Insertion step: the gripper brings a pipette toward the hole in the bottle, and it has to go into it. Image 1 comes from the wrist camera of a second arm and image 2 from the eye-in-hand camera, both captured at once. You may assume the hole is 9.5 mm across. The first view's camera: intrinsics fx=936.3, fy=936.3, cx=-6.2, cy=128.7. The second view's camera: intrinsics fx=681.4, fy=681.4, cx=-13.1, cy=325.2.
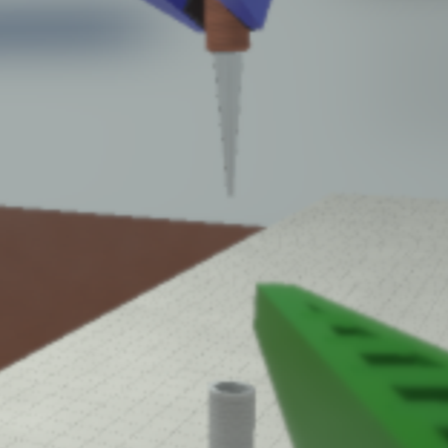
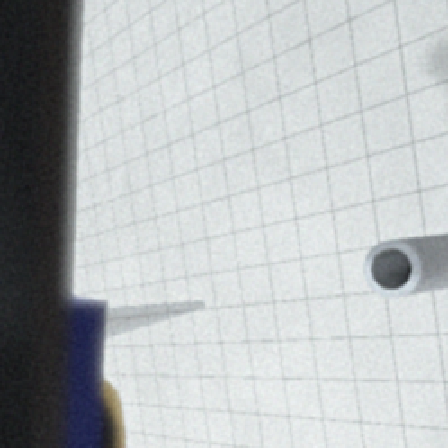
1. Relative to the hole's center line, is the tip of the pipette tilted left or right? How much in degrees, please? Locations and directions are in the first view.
1° right

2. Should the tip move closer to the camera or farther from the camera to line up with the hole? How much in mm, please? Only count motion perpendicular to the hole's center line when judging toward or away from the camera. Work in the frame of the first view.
3.5 mm closer

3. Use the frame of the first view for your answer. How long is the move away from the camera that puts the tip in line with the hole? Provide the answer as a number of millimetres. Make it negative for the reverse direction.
-3.5

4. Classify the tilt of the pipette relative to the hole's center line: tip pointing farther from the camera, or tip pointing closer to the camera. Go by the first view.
closer

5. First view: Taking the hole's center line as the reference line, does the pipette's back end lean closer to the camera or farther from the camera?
farther
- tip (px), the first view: [230, 196]
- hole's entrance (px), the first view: [231, 387]
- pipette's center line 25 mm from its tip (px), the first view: [228, 110]
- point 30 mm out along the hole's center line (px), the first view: [231, 285]
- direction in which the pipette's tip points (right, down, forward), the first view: [0.02, 1.00, 0.03]
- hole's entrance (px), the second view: [390, 269]
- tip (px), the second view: [201, 304]
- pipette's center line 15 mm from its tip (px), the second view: [140, 316]
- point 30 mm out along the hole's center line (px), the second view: [302, 282]
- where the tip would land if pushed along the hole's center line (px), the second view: [378, 277]
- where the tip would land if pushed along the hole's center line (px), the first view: [229, 383]
